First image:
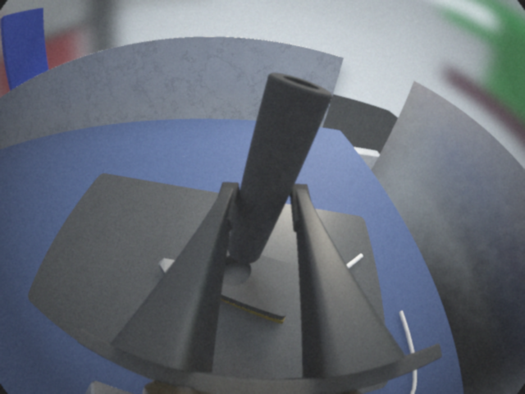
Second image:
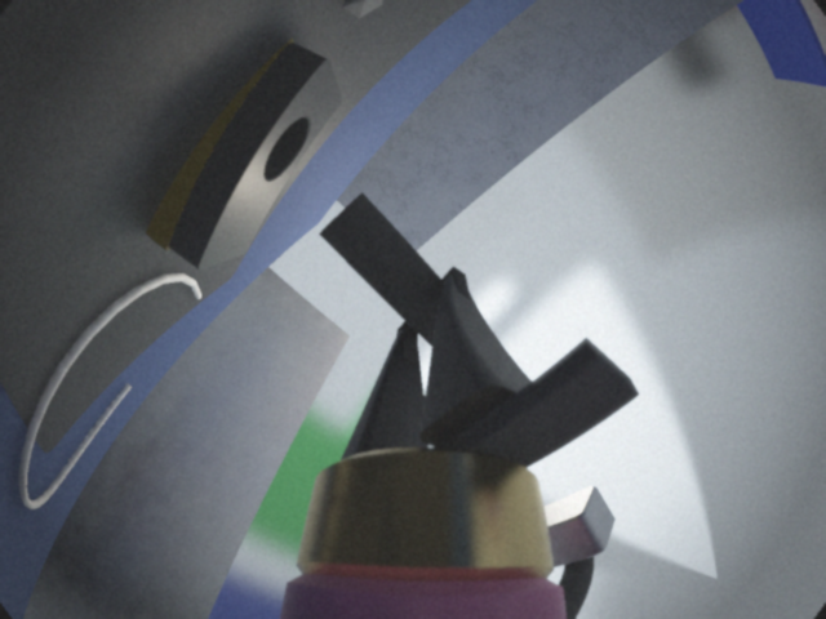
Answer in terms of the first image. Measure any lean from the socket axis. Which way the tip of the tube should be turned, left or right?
It should be turned to the right.
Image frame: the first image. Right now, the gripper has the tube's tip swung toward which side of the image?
Left
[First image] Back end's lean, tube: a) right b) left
a
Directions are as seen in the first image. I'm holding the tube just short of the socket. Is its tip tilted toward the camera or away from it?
Away from the camera.
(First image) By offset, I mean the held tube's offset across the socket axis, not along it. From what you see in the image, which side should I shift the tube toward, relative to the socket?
The left
